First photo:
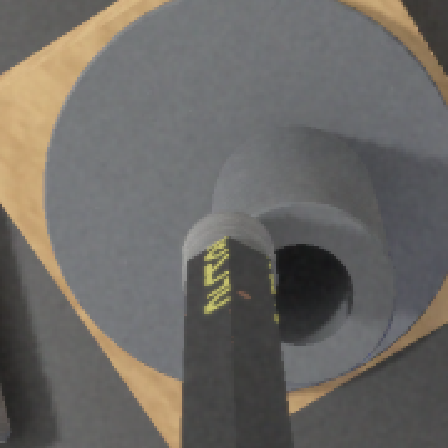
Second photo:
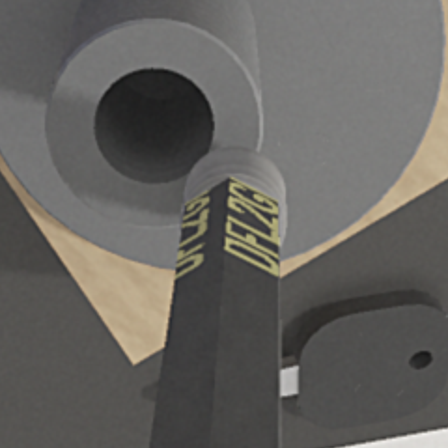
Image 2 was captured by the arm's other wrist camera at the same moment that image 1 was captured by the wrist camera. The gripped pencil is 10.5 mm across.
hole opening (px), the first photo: (300, 295)
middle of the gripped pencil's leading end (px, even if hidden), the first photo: (228, 251)
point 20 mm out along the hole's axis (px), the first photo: (305, 355)
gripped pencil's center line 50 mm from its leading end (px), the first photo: (235, 422)
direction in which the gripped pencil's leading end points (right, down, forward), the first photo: [-0.04, -0.23, 0.97]
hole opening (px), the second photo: (154, 126)
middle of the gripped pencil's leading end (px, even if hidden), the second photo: (235, 192)
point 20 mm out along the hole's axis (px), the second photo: (147, 184)
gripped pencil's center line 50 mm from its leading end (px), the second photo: (221, 388)
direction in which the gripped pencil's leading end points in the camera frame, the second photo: [0.02, -0.23, 0.97]
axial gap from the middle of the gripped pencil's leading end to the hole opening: 2.8 mm
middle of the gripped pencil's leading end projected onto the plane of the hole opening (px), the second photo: (235, 183)
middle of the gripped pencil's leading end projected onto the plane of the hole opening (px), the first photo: (228, 244)

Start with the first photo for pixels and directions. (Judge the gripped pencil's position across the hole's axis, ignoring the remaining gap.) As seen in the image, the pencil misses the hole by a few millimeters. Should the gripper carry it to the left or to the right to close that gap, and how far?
To the right, 8.4 mm

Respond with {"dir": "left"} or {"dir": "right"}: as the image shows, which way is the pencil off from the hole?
{"dir": "left"}

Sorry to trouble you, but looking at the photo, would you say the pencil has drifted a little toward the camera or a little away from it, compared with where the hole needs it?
toward

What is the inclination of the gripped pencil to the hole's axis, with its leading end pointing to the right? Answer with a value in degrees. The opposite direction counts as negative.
-2
